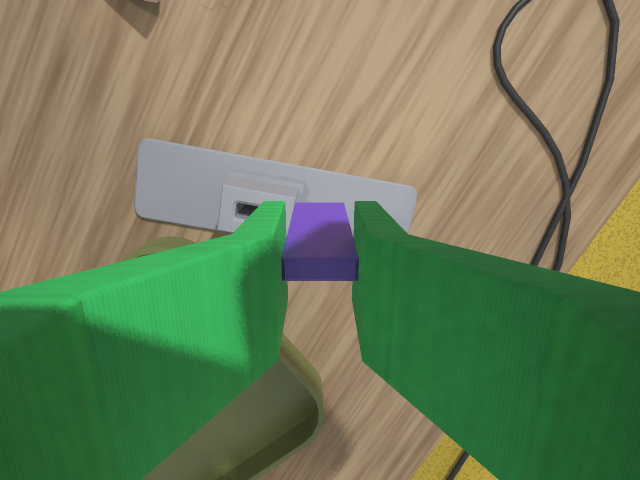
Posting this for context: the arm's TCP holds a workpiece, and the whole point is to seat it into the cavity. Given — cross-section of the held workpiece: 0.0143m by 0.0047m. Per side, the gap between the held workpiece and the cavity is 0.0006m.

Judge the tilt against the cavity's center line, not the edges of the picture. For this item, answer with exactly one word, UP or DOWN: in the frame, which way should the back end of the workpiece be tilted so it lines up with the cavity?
UP
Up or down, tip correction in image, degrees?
Down 2.5°
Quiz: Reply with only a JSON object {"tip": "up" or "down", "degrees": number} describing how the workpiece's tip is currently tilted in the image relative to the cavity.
{"tip": "up", "degrees": 2.5}
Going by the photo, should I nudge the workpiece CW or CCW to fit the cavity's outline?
Nudge it 10.2° CW.
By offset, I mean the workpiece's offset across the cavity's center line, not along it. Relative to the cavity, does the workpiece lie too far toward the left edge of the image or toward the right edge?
It lies too far toward the right edge.
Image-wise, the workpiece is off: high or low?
High
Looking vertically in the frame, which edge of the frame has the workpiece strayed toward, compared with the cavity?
The top edge
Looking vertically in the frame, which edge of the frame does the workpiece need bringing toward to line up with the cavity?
The bottom edge
